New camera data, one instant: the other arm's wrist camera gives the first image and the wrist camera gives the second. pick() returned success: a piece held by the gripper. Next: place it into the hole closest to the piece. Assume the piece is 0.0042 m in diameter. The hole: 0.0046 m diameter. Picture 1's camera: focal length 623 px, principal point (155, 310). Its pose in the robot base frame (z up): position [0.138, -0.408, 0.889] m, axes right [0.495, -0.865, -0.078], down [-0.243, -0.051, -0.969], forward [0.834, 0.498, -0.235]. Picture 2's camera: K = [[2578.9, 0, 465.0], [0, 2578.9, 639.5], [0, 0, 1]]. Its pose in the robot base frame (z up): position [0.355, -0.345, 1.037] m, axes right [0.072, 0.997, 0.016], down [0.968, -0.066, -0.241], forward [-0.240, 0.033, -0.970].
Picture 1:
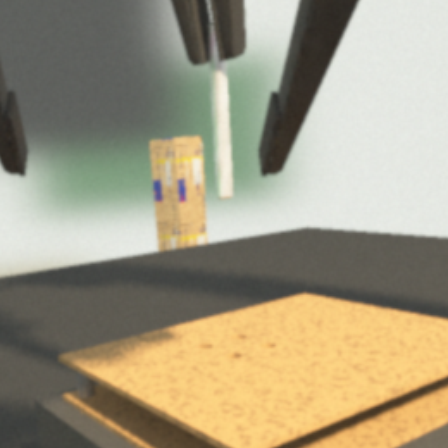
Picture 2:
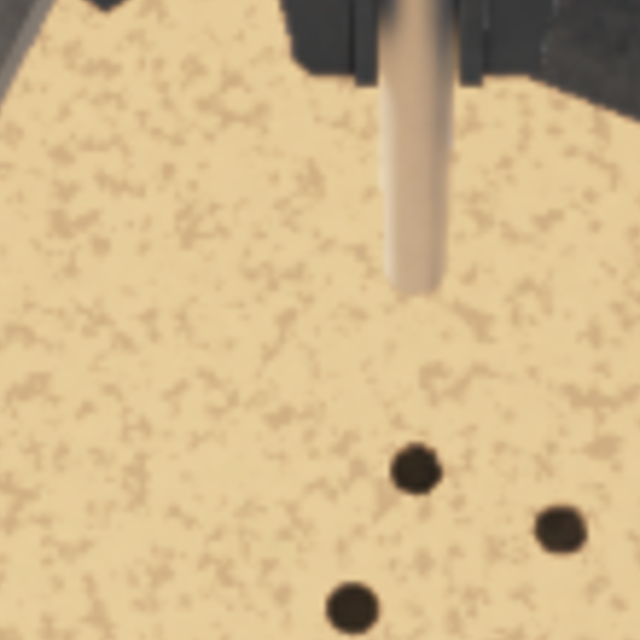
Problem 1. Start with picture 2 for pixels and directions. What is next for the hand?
It's lined up and straight, so guide it straight in.
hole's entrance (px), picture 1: (233, 355)
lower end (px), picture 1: (225, 198)
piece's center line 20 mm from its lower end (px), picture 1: (220, 118)
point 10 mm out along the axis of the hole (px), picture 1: (231, 321)
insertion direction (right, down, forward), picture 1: [0.08, 0.97, 0.24]
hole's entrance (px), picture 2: (416, 469)
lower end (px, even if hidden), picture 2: (416, 268)
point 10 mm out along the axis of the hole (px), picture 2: (416, 430)
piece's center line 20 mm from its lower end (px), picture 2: (416, 139)
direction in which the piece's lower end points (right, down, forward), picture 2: [-0.02, 0.24, 0.97]
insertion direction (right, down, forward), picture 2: [-0.02, 0.24, 0.97]
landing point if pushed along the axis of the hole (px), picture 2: (417, 469)
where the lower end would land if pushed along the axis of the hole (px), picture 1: (233, 355)
